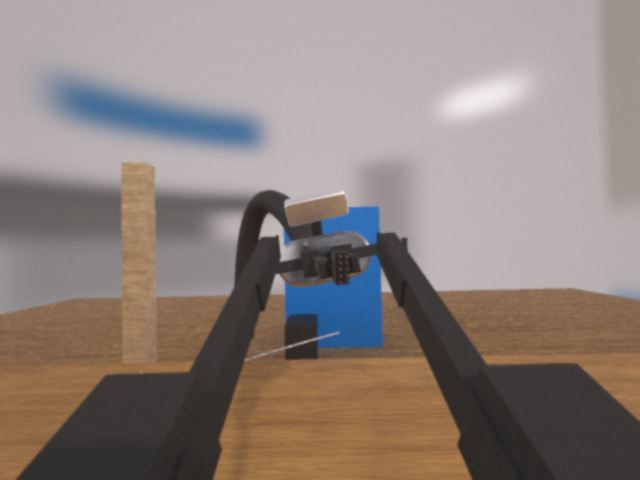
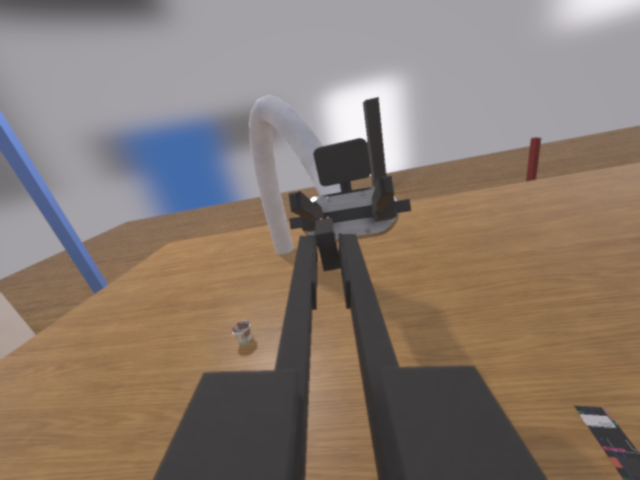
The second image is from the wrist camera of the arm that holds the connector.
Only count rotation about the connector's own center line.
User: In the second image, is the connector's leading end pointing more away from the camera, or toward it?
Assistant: away
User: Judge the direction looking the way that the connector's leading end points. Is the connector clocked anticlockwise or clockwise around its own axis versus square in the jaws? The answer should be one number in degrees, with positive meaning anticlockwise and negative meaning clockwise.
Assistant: +9
